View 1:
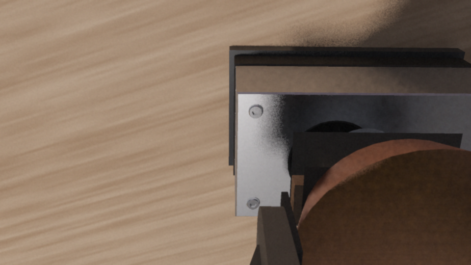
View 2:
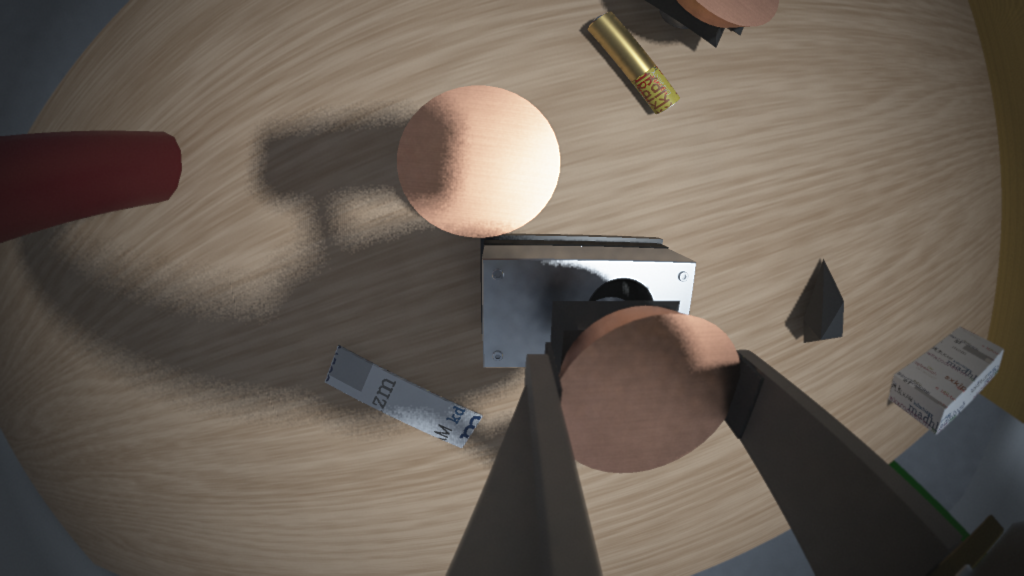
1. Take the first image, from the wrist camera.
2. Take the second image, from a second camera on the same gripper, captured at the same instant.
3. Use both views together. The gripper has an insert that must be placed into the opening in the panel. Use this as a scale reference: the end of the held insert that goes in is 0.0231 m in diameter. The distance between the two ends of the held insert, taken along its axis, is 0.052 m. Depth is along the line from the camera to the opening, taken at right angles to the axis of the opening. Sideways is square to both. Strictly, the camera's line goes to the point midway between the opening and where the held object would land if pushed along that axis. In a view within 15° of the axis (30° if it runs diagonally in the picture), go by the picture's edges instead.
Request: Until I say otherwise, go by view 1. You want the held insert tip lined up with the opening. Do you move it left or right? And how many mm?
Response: 7 mm left
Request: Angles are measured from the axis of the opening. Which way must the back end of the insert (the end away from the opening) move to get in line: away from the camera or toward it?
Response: Away from the camera
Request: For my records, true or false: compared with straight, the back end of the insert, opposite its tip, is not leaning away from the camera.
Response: True
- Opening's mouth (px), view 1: (332, 162)
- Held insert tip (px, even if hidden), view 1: (357, 157)
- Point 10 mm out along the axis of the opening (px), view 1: (339, 178)
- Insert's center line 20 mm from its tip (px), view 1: (376, 188)
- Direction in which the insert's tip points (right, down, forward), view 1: [0.00, -0.36, 0.93]
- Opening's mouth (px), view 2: (620, 313)
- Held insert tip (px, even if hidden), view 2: (603, 320)
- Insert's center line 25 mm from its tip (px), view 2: (623, 353)
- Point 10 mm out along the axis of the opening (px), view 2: (628, 322)
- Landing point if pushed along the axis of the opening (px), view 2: (602, 319)
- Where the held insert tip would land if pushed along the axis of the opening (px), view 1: (356, 155)
